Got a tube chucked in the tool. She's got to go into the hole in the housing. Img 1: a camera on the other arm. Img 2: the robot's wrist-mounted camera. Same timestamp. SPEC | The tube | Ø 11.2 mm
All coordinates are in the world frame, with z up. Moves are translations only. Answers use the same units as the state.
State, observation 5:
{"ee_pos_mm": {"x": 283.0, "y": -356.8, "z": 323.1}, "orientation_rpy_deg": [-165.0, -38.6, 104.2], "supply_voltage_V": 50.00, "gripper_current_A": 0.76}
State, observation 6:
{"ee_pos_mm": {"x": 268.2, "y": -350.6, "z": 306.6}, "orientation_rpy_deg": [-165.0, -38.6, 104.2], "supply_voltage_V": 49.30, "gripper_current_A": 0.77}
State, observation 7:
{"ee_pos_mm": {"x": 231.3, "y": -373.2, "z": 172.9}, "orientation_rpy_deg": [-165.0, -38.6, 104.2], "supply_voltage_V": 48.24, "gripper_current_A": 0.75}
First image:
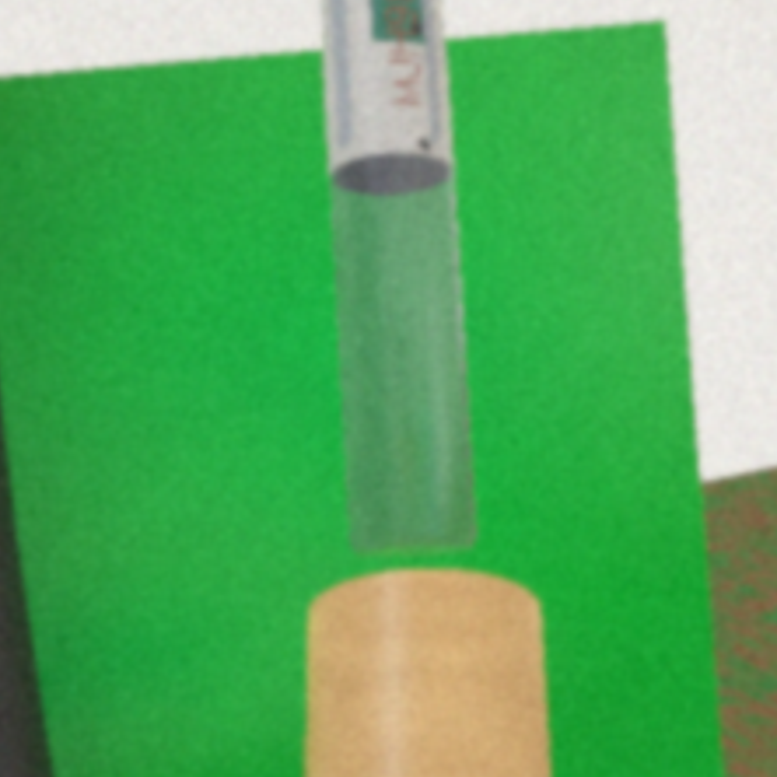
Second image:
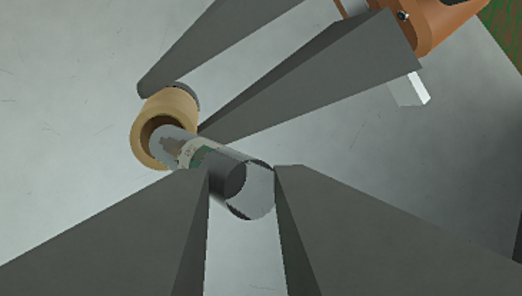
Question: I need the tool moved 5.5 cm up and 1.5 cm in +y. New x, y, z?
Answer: {"x": 231.3, "y": -358.2, "z": 227.9}
